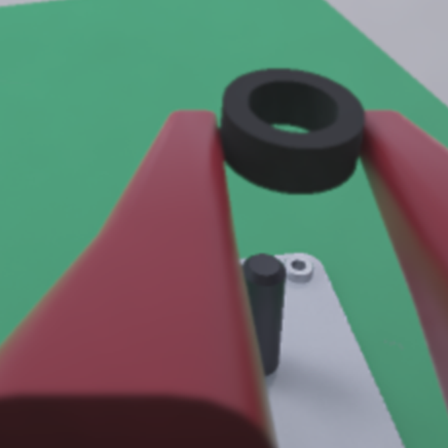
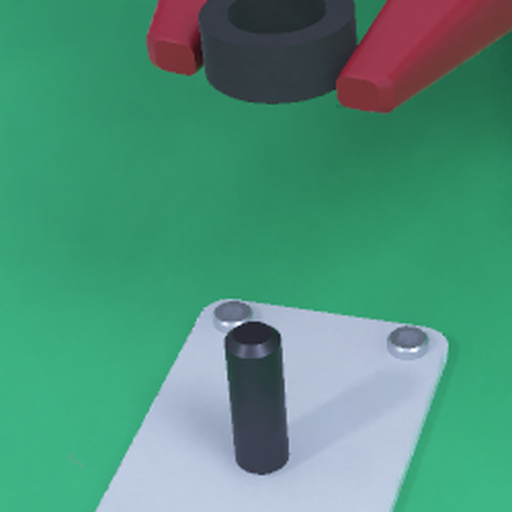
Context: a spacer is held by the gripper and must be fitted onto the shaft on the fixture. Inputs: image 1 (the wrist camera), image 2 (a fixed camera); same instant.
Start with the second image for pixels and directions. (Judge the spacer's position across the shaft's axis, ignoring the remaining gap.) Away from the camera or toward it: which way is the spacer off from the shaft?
away

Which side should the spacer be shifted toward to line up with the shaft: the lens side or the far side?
the lens side

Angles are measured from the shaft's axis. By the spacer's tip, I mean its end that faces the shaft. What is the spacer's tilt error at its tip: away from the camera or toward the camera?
The tip is off by 2.7° toward the camera.

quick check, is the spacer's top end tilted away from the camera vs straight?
yes

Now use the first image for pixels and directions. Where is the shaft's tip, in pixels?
(264, 264)

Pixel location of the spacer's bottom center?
(286, 151)

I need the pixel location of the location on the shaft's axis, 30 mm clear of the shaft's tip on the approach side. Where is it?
(275, 102)

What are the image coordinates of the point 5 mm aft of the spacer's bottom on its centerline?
(291, 119)

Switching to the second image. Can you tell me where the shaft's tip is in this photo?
(252, 333)

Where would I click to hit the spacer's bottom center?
(281, 67)

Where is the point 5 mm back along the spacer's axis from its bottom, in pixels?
(278, 28)

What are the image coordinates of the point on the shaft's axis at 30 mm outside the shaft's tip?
(234, 124)

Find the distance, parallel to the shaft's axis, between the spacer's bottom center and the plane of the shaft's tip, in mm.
30.4 mm

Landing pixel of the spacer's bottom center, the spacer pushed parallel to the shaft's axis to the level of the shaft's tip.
(294, 277)

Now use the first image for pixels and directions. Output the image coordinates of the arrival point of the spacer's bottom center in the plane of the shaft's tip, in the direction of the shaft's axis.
(273, 325)
